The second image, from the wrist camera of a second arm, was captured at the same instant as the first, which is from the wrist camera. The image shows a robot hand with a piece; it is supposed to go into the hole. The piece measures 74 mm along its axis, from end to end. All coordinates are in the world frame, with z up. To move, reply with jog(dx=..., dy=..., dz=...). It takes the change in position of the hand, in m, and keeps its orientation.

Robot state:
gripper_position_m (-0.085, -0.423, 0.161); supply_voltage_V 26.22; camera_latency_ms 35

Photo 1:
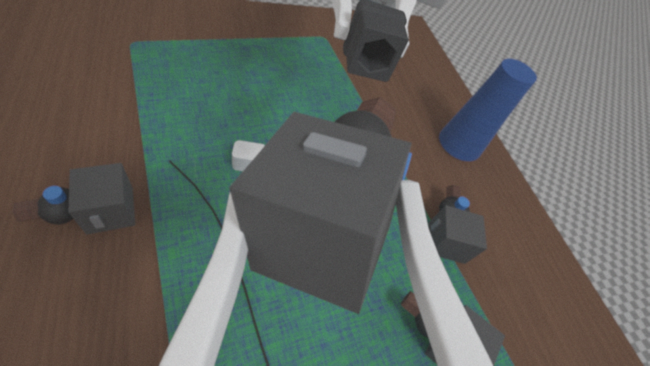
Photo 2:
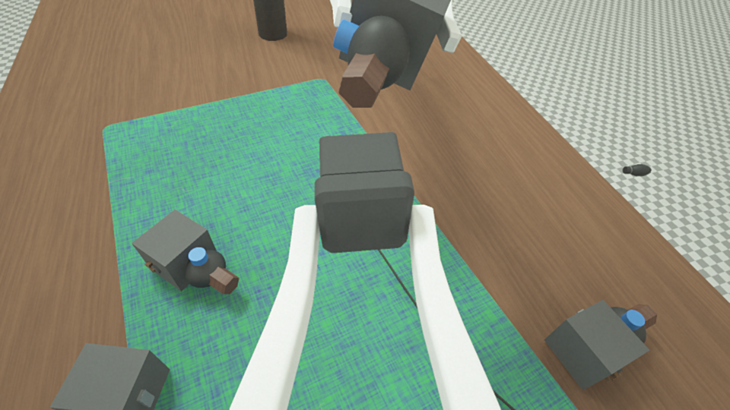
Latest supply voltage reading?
26.22 V

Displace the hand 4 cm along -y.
jog(dx=0.000, dy=-0.040, dz=0.000)
